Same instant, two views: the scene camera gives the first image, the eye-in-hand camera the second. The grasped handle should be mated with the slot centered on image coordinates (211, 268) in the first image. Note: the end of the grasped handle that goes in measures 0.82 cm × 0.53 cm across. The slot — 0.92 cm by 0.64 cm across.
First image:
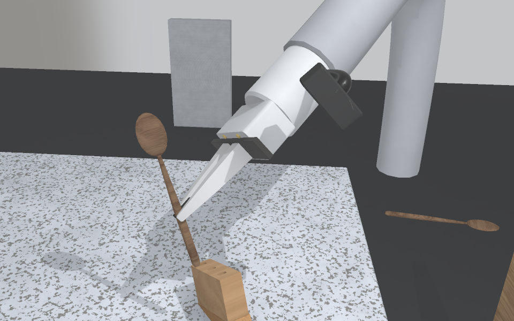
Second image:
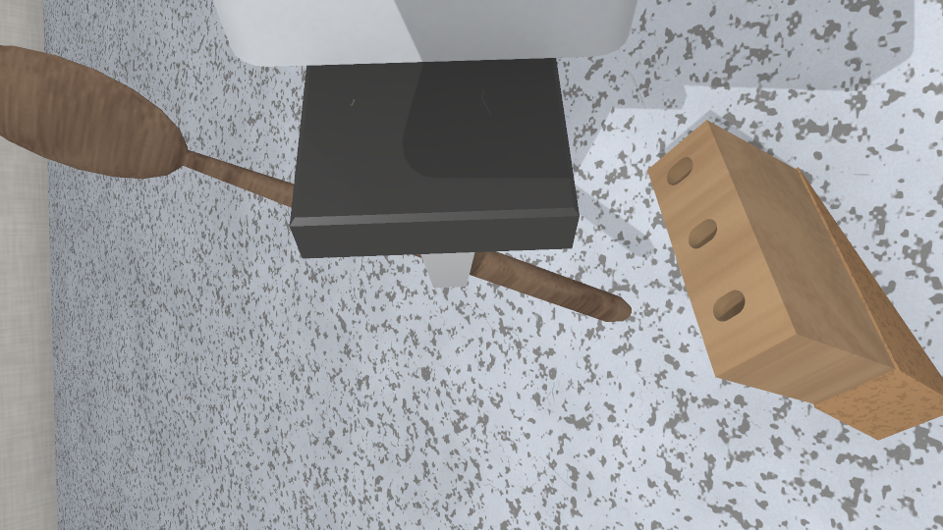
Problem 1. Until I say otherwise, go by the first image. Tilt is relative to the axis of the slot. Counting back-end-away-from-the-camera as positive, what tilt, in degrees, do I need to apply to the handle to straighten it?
-5 degrees

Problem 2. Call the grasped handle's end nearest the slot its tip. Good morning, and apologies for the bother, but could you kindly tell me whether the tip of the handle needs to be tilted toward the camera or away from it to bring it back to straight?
Away
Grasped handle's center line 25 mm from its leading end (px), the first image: (188, 241)
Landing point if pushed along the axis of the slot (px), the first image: (200, 279)
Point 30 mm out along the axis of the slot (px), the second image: (619, 198)

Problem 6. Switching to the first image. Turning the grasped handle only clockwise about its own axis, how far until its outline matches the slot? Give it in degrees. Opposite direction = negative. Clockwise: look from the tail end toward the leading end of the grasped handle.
-1

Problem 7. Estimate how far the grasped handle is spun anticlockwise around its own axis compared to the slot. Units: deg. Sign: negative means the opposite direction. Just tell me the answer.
-1
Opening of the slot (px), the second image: (702, 233)
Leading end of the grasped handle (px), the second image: (625, 313)

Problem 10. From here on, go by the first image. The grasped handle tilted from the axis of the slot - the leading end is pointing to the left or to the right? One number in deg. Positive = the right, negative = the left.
8
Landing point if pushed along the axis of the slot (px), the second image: (660, 324)
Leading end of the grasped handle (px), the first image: (197, 266)

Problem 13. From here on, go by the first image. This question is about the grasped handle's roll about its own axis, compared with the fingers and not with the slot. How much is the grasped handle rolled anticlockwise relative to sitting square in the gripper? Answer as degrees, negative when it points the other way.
4
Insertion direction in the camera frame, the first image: [0.18, 0.98, 0.11]
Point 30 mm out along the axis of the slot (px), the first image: (205, 239)

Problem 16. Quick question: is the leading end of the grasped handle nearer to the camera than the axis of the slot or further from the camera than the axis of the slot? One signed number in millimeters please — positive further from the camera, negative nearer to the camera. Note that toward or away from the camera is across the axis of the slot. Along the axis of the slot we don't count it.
-22.7

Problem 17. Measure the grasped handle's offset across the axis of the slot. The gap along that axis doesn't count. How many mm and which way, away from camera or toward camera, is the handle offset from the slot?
22.7 mm toward the camera.
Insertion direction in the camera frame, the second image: [0.82, 0.26, 0.51]
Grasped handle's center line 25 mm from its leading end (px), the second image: (543, 284)
